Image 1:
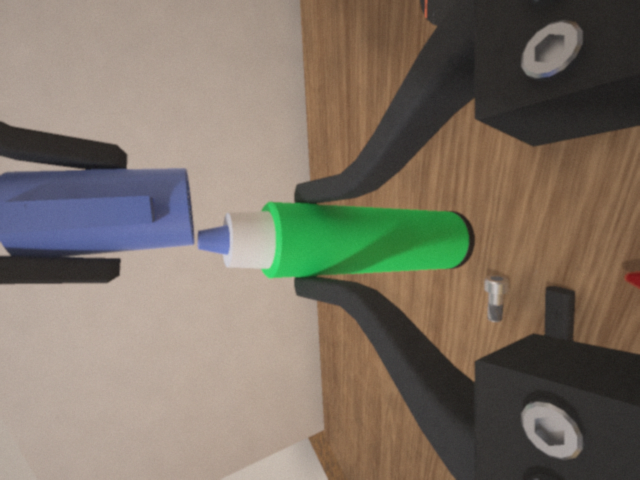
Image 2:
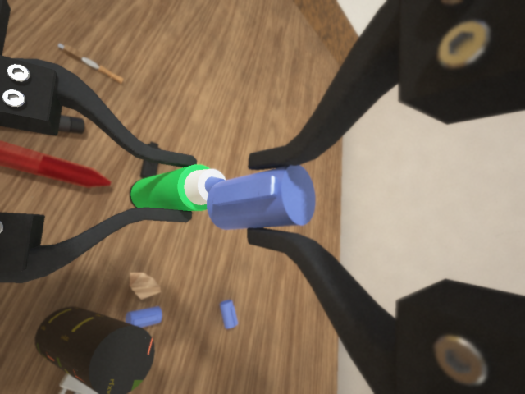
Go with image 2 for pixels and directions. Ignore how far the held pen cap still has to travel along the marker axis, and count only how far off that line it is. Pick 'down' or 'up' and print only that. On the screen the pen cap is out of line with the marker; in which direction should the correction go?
up

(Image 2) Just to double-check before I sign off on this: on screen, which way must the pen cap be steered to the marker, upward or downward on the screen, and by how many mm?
Upward, 7.4 mm

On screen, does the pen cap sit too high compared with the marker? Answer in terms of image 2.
No

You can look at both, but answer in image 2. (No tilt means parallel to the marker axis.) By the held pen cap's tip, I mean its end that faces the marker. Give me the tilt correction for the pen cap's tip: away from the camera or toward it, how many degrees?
Away from the camera, 8°

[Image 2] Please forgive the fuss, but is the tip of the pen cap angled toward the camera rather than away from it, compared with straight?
Yes

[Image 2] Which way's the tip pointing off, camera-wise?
Toward the camera.

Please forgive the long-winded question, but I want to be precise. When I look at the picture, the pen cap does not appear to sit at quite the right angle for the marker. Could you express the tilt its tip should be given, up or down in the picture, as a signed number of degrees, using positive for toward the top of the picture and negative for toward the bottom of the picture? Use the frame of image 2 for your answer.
+4°

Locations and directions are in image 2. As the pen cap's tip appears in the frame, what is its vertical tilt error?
Tip tilted down
